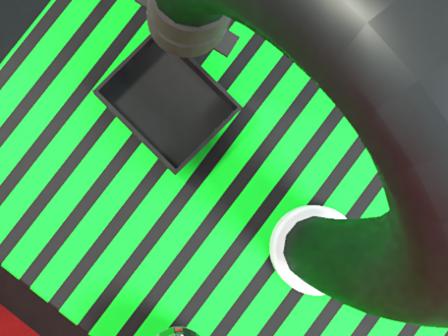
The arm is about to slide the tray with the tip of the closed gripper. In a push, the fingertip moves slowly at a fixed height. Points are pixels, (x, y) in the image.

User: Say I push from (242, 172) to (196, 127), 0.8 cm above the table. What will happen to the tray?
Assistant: It slides along with almost no turn.
